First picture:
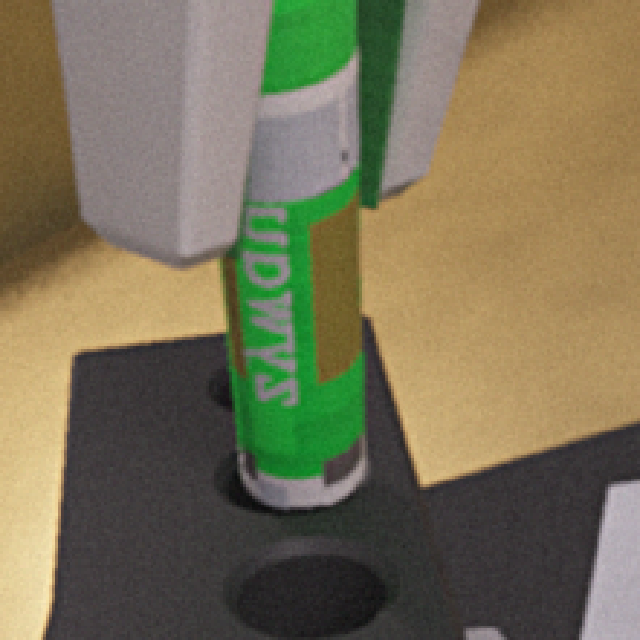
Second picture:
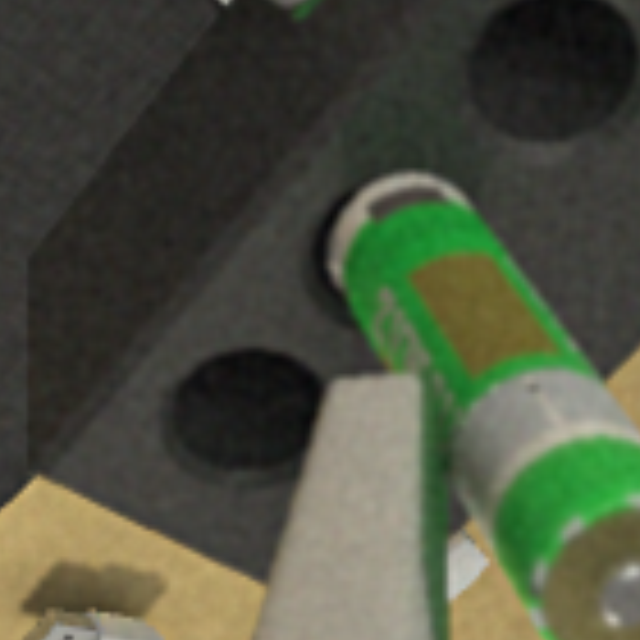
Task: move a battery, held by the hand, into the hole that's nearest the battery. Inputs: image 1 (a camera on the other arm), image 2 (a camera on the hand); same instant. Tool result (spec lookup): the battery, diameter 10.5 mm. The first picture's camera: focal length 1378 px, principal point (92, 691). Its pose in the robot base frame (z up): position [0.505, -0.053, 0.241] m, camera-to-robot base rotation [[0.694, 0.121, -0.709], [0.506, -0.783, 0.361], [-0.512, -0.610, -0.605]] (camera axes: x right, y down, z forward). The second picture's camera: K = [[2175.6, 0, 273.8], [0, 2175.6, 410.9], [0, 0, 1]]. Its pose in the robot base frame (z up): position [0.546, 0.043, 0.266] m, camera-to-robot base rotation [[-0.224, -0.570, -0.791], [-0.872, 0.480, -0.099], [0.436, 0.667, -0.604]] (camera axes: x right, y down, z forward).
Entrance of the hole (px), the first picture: (291, 472)
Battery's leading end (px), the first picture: (303, 470)
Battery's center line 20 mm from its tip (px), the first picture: (290, 274)
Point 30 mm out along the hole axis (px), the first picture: (267, 126)
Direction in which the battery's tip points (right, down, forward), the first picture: [0.17, 0.62, 0.77]
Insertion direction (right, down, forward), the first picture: [0.15, 0.76, 0.63]
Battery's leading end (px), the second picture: (402, 242)
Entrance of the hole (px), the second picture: (395, 256)
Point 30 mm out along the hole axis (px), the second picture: (463, 537)
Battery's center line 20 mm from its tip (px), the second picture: (489, 374)
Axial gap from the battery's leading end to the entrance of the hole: 1.1 mm
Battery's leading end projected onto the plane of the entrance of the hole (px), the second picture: (400, 233)
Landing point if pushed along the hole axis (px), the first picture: (304, 481)

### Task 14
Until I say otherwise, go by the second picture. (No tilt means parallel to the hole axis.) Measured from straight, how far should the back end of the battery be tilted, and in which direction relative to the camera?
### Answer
7°, away from the camera

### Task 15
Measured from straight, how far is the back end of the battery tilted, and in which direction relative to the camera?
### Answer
7°, toward the camera

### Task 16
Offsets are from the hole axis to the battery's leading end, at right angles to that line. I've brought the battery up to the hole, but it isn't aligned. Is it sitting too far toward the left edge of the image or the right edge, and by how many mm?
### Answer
The right edge, 0.7 mm

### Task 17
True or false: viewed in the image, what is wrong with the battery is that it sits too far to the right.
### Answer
True

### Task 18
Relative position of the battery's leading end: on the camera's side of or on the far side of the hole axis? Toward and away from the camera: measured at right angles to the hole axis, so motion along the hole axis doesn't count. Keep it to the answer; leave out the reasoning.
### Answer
Camera's side

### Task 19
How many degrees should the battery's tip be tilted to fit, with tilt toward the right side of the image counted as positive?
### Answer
9°

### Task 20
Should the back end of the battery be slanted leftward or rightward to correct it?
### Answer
It should be slanted leftward.
